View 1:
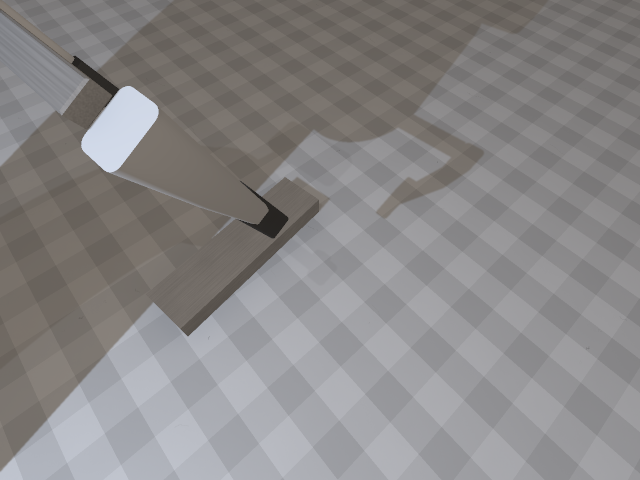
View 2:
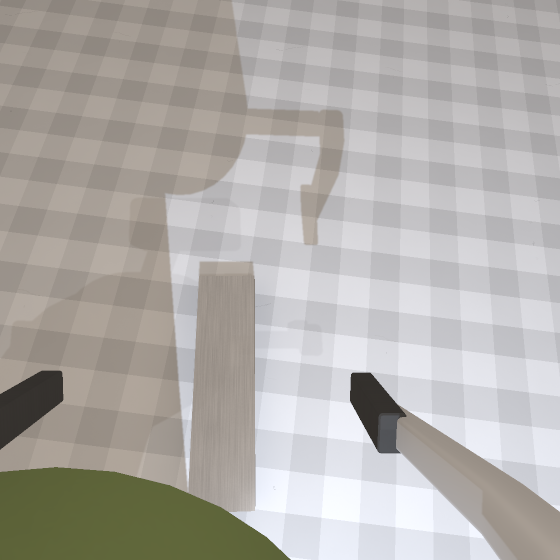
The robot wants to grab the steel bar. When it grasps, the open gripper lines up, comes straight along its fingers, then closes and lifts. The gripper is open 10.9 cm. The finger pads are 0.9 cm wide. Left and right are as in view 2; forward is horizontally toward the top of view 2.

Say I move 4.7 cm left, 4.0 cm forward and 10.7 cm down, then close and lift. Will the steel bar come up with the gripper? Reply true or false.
false

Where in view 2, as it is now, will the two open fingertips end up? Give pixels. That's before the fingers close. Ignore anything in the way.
(78, 337) and (243, 339)

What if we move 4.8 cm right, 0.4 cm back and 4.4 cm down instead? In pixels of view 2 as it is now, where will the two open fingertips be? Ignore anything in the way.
(205, 402) and (426, 403)

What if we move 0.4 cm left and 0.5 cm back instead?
(50, 398) and (340, 399)
